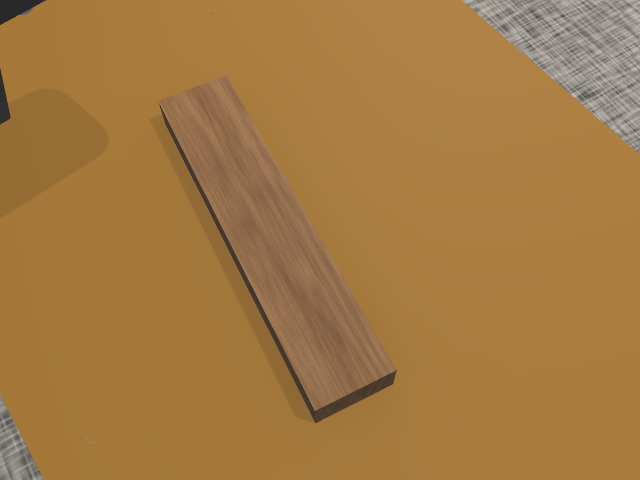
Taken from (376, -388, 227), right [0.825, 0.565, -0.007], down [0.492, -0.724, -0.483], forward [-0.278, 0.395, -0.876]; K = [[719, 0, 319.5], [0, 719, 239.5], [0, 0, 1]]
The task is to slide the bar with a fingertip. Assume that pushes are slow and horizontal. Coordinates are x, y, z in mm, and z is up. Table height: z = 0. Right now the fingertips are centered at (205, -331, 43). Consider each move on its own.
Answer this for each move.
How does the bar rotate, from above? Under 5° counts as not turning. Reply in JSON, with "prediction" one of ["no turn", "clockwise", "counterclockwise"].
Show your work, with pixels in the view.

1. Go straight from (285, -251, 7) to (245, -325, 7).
Center of mass: (266, 231)
Path: (330, 142) to (119, 230)
Looking along the push, its line passes 24 mm right of the center of mass.
Pushing on the right turns it counterclockwise.
Answer: {"prediction": "counterclockwise"}

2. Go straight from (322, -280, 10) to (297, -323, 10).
Center of mass: (266, 231)
Path: (371, 242) to (240, 299)
Looking along the push, its line passes 21 mm left of the center of mass.
Pushing on the left turns it clockwise.
Answer: {"prediction": "clockwise"}

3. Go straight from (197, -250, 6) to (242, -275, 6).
Center of mass: (266, 231)
Path: (156, 47) to (202, 134)
Looking along the push, its line passes 4 mm right of the center of mass.
That leaves almost no lever to turn it.
Answer: {"prediction": "no turn"}
